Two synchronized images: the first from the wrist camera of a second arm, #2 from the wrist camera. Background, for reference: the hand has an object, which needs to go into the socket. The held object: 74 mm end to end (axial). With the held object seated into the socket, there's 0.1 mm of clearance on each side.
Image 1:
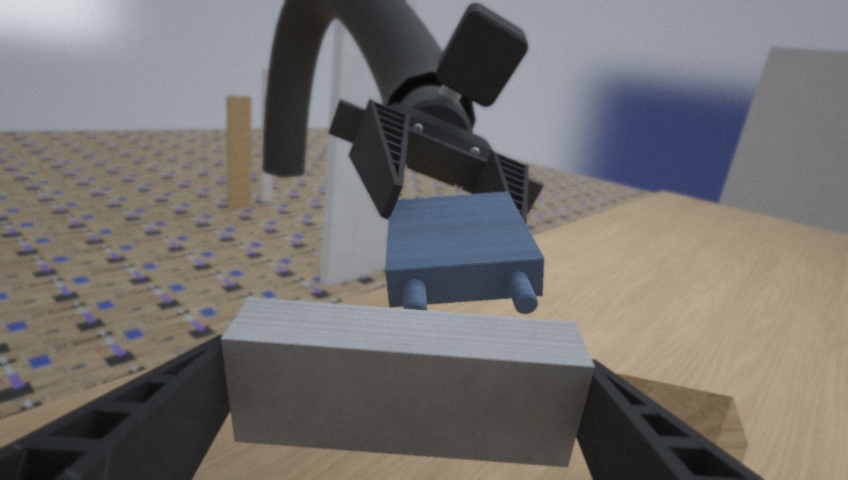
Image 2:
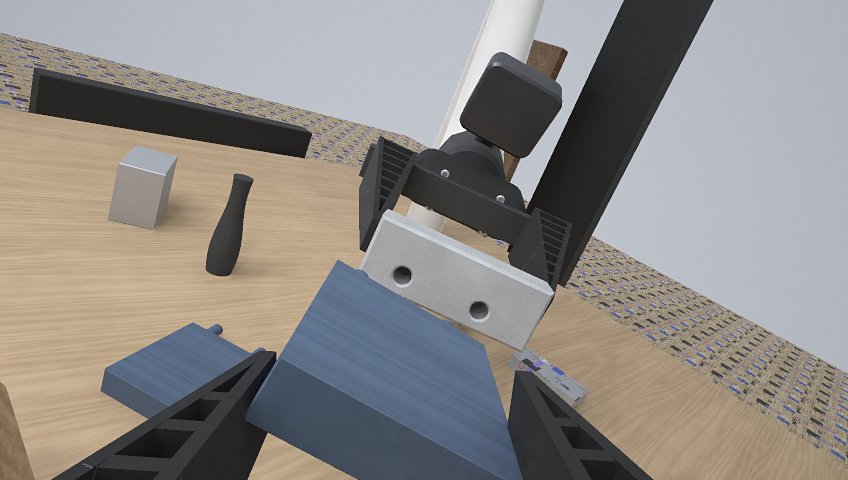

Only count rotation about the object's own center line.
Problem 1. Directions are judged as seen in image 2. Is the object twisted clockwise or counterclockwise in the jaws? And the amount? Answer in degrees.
27° clockwise
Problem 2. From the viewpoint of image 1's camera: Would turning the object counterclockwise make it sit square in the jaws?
no
